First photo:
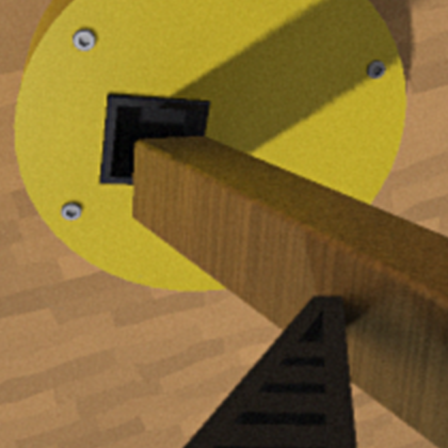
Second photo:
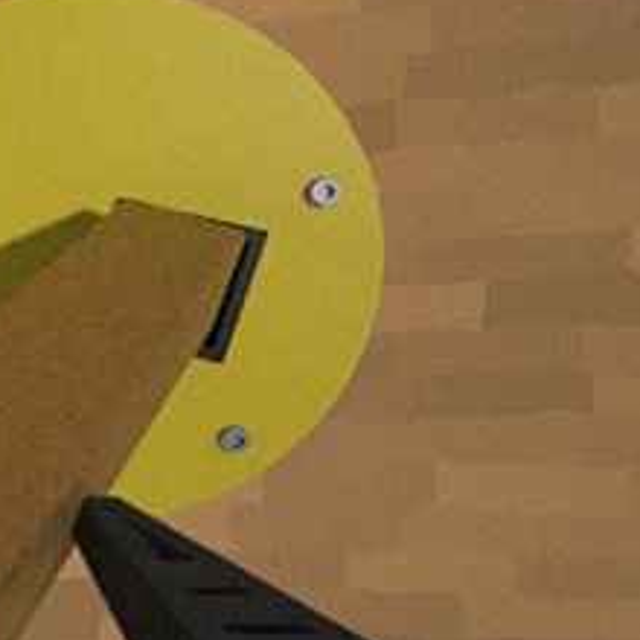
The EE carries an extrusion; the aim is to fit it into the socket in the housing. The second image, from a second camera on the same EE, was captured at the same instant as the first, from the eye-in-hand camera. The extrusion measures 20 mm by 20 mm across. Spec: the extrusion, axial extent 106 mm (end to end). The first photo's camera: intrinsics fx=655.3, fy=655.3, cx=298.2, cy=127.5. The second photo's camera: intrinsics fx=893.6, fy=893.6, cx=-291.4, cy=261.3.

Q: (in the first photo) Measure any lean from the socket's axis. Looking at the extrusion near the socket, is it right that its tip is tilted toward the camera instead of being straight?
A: No

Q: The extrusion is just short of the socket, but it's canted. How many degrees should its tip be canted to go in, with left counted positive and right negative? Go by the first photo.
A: -22°

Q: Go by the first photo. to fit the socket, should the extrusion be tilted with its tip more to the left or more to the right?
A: right

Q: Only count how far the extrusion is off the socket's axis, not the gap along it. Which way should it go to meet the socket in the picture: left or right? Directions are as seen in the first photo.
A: Left

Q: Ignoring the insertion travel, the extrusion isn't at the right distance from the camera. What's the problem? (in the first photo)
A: It's too far from the camera.

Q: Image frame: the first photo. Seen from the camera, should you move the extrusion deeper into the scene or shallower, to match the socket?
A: Shallower

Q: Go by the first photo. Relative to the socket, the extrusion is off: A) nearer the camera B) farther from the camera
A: B
